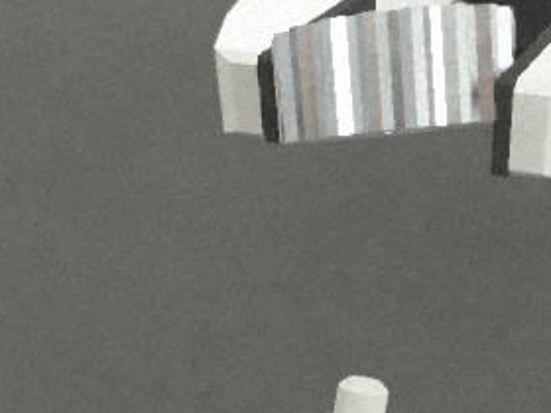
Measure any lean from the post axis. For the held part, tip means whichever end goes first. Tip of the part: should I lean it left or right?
Left.
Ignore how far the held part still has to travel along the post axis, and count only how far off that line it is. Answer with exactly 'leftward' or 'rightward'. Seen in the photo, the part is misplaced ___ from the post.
leftward
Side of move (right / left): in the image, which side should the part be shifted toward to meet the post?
Right
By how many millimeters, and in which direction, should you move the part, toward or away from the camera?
2.2 mm away from the camera
